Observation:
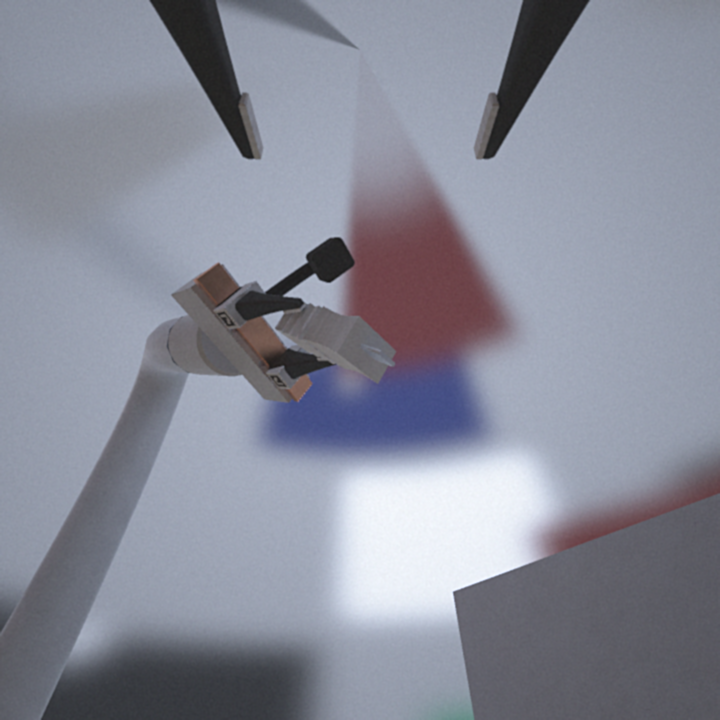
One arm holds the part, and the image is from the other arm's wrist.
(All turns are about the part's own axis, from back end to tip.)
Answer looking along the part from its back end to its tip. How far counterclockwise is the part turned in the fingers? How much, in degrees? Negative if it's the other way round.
-19
